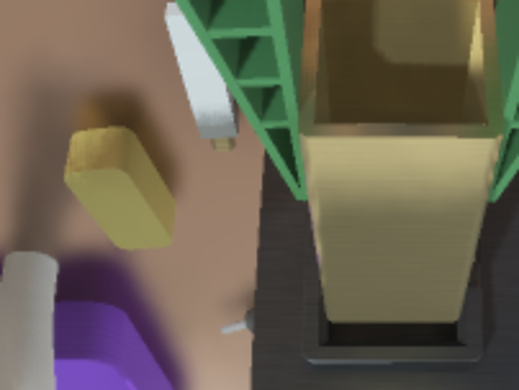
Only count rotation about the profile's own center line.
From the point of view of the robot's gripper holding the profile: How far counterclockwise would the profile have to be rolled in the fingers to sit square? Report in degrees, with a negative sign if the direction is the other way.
0
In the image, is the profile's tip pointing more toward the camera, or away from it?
away
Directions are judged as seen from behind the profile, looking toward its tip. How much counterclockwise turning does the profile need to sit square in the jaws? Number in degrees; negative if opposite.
0
